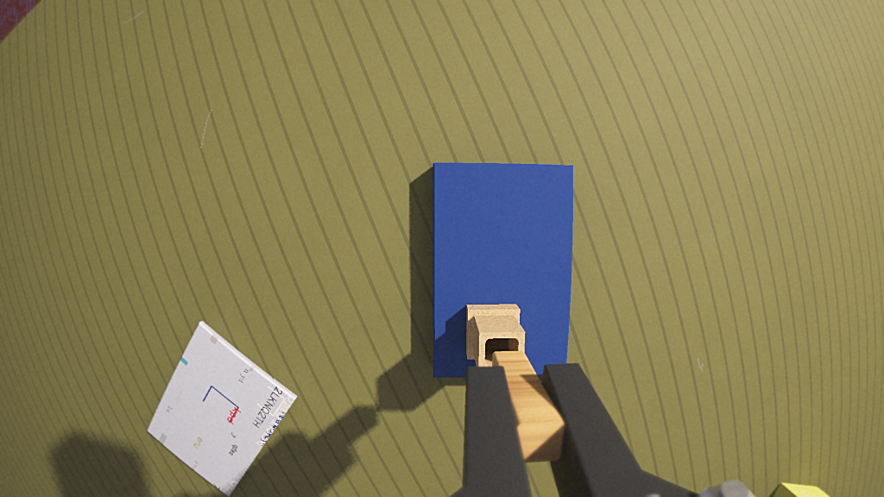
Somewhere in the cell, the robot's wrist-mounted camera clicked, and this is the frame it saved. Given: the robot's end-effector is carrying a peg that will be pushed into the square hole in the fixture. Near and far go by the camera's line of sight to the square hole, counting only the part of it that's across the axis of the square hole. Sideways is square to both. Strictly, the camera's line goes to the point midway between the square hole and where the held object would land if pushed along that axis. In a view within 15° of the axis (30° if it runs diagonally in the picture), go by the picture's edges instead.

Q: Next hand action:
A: It's lined up and straight, so push it straight in.
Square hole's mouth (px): (501, 354)
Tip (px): (508, 366)
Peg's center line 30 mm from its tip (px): (530, 420)
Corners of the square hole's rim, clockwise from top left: (485, 338), (518, 337), (517, 369), (484, 370)
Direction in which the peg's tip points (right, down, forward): [0.00, -0.10, 1.00]
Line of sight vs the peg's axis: 23°
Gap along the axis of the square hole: 11.1 mm
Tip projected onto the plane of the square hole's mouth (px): (502, 352)
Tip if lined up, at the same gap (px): (507, 368)
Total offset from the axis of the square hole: 0.5 mm
